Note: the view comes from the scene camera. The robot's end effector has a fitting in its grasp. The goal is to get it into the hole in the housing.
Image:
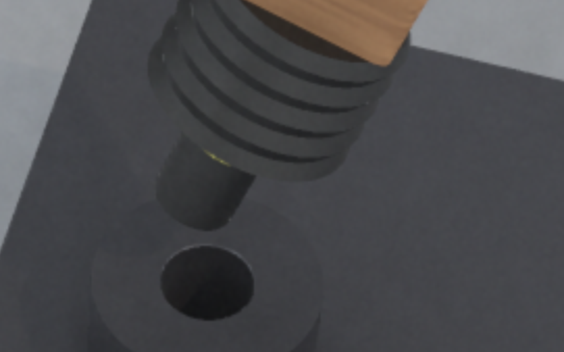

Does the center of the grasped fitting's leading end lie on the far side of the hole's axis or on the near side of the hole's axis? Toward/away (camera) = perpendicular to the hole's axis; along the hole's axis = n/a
far side
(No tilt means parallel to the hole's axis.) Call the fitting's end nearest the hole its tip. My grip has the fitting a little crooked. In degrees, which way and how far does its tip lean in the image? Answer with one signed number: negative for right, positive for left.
20°
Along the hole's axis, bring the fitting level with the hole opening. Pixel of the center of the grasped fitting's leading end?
(186, 258)
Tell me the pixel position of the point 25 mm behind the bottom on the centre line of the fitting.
(303, 9)
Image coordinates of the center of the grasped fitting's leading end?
(191, 201)
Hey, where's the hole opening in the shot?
(207, 282)
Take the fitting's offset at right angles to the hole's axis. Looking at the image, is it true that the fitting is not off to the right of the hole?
Yes
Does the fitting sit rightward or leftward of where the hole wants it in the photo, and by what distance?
Leftward, 2 mm
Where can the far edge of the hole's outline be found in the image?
(210, 245)
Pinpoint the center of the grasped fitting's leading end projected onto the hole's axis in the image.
(212, 225)
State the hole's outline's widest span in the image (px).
94 px
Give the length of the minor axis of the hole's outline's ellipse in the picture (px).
74 px
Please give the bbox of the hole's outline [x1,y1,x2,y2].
[161, 245, 254, 319]
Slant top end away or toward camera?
toward
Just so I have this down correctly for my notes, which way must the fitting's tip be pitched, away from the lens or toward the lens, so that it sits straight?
Away
